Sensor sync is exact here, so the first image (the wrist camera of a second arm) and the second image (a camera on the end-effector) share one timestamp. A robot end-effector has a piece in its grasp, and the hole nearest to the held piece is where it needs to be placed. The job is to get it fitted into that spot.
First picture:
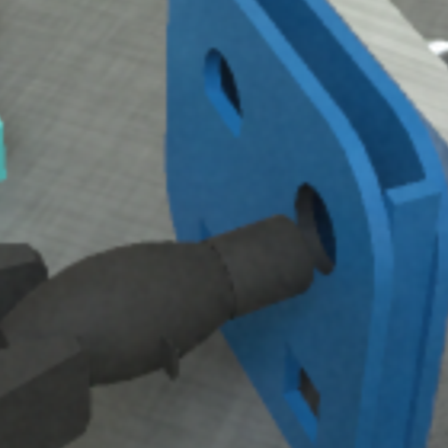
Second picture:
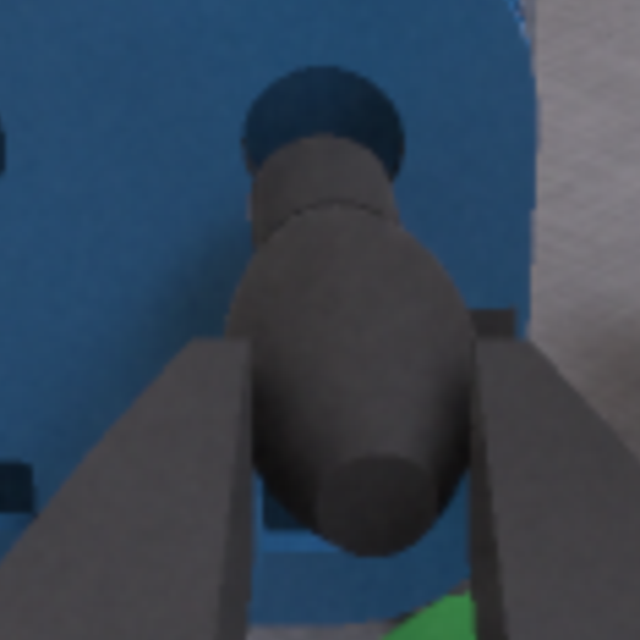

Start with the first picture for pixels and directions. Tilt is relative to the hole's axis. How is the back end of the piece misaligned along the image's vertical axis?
Tilted down

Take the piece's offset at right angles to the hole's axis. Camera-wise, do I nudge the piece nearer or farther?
nearer

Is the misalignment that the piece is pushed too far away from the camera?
Yes

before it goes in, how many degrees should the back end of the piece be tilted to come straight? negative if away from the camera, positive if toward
-4°

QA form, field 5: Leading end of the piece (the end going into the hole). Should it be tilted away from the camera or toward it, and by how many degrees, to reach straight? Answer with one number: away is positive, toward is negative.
-4°

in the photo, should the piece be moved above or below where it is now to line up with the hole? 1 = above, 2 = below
1
